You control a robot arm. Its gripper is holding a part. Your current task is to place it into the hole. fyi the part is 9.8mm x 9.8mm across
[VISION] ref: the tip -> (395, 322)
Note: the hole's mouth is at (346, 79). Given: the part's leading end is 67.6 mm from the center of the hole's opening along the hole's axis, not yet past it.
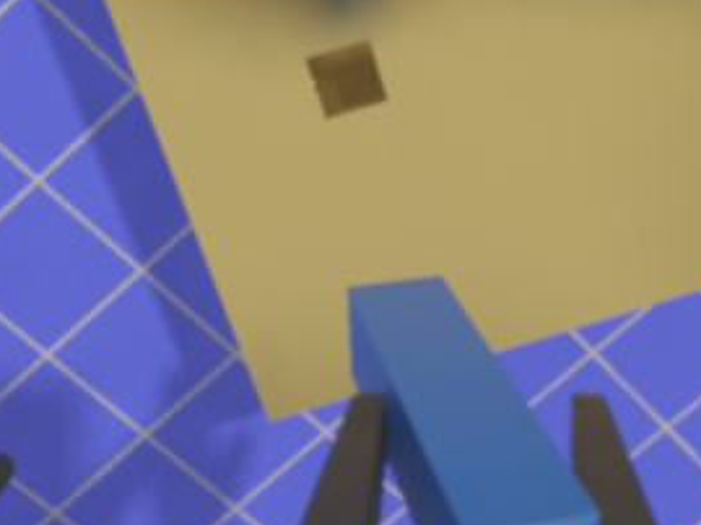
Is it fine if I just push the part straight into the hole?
Not yet. Tilt the part's back end 8 deg to the left, pivoting on its tip. Twist it 15 deg anticlockwise, as seen from its back end. Move the part 1 mm to the left and 6 mm toward the viewer. Then slide it straight in.
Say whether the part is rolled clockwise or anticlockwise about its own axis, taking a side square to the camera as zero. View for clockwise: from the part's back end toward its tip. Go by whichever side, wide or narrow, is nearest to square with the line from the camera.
Clockwise
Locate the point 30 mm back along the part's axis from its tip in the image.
(476, 476)
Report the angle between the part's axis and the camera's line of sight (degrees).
28 deg
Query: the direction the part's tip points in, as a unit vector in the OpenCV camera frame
[-0.28, -0.31, 0.91]
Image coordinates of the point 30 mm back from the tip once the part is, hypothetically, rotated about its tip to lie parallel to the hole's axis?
(424, 494)
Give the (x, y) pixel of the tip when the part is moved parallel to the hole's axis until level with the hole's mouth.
(359, 117)
